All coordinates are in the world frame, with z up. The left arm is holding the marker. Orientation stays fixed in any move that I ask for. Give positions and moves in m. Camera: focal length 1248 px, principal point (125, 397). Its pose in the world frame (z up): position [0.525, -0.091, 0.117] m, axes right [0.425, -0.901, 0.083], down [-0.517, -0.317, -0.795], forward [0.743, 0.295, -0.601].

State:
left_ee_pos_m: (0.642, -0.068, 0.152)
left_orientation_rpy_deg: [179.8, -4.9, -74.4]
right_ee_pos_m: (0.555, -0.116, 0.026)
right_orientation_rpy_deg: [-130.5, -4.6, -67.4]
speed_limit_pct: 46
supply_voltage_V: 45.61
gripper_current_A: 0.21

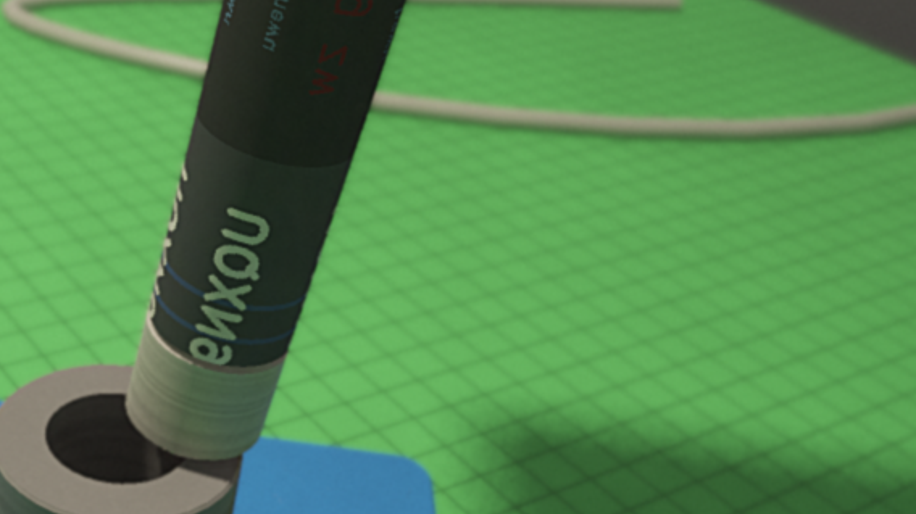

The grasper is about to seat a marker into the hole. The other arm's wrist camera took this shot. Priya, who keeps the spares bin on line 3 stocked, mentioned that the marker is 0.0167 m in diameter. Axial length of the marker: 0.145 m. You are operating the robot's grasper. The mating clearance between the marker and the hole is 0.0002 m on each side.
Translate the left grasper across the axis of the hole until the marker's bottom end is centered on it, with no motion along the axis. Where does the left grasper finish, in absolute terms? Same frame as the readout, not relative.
(0.635, -0.061, 0.152)
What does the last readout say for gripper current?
0.21 A
